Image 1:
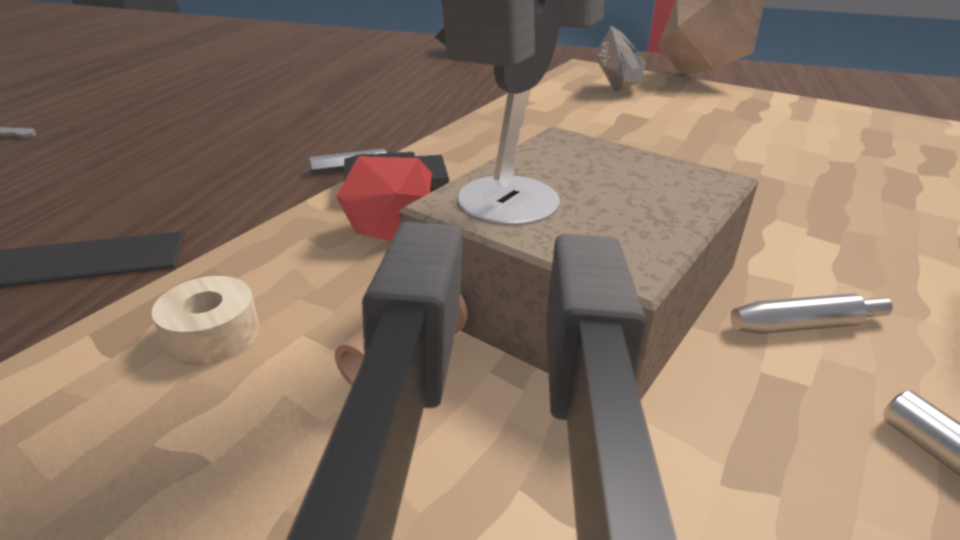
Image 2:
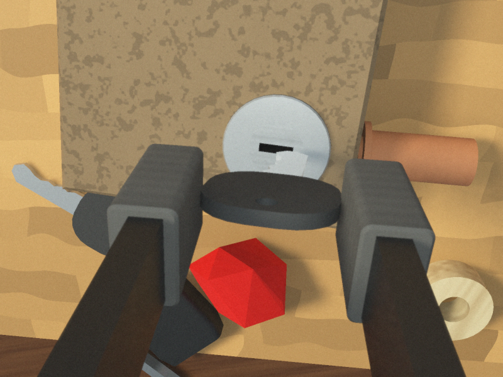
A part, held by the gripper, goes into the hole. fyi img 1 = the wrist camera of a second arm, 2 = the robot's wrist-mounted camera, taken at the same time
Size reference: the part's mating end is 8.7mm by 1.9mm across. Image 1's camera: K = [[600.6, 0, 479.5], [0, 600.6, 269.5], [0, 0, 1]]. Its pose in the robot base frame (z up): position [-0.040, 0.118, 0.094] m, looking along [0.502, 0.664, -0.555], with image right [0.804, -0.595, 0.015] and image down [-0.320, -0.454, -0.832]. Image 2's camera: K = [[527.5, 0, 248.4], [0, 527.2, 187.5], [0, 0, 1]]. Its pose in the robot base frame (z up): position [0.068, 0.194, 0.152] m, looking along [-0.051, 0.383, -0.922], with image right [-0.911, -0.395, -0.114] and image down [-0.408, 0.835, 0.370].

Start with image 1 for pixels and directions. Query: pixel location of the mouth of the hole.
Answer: (508, 196)

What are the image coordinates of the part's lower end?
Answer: (502, 185)

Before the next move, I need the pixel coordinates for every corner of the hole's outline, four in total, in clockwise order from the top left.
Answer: (495, 201), (513, 189), (520, 192), (502, 203)

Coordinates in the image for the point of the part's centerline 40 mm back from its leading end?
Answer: (529, 33)

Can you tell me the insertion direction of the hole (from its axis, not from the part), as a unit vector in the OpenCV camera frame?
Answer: [-0.02, 0.83, 0.55]

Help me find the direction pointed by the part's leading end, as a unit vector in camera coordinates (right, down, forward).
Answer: [-0.14, 0.82, 0.55]

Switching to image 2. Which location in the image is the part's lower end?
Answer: (291, 154)

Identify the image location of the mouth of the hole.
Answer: (275, 149)

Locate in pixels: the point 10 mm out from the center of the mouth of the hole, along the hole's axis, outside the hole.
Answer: (273, 161)

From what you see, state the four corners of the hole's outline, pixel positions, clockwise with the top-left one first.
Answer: (259, 142), (293, 147), (292, 155), (258, 151)

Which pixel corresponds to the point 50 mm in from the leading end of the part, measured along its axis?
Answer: (263, 214)

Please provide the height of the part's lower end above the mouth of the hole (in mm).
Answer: 5 mm

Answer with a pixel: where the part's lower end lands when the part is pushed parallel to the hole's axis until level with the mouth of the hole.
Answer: (292, 148)

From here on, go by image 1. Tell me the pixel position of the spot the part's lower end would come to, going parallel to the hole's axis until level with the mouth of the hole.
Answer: (502, 203)

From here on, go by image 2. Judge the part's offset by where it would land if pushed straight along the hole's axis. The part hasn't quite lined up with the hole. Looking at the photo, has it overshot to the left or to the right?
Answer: It has overshot to the right.

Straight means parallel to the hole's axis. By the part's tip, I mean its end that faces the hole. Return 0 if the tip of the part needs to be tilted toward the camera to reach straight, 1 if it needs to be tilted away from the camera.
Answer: 0

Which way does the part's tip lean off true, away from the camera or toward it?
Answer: Away

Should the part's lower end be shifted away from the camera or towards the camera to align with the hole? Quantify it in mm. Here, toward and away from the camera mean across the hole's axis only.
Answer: away, 1 mm

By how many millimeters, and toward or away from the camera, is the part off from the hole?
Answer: 1 mm toward the camera.

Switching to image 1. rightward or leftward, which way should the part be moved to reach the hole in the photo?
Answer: rightward

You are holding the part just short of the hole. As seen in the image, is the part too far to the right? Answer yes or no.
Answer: No
